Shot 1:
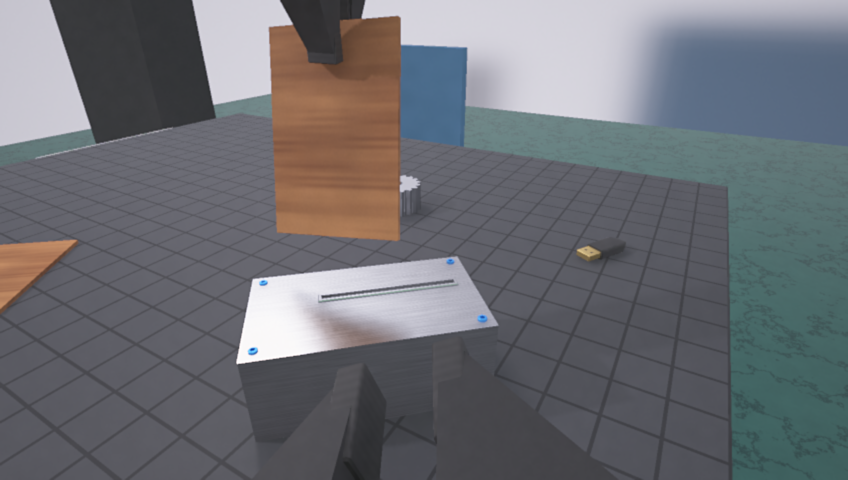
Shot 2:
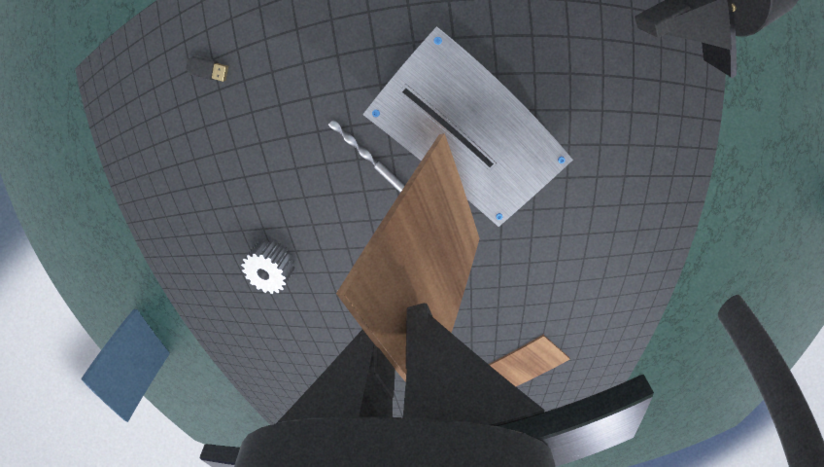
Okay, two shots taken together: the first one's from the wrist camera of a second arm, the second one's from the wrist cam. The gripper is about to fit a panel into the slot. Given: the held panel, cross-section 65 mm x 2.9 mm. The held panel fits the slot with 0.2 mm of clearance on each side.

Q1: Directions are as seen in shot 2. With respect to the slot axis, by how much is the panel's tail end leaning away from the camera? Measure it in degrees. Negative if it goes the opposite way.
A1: +8.0

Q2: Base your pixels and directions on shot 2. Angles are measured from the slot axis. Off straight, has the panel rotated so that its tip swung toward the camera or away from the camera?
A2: Toward the camera

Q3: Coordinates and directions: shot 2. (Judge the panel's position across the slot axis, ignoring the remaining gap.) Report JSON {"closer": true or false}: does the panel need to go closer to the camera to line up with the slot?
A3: {"closer": true}

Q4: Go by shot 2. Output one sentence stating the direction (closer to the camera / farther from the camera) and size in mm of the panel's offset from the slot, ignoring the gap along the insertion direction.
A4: The panel is 27.9 mm farther from the camera.

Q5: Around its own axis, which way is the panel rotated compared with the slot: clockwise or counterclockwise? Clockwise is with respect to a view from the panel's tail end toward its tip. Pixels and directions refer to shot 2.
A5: Clockwise

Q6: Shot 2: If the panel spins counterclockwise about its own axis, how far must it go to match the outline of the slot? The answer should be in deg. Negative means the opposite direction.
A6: +30.6

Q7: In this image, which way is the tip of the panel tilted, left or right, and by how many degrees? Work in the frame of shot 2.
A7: Right, 15.2 degrees
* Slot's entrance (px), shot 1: [389, 288]
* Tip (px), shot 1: [336, 236]
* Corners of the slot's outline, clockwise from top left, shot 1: [321, 295], [453, 279], [455, 282], [321, 299]
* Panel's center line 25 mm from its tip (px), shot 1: [335, 184]
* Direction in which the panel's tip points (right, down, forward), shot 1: [-0.01, 0.99, 0.17]
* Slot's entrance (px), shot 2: [449, 128]
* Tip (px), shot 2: [461, 190]
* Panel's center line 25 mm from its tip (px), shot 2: [449, 220]
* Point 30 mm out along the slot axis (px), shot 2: [450, 143]
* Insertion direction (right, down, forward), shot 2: [0.09, -0.53, 0.84]
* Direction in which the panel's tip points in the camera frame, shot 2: [0.33, -0.64, 0.70]
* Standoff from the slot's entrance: 23.1 mm
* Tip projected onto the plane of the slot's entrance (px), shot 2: [459, 174]
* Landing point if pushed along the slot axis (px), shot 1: [340, 277]
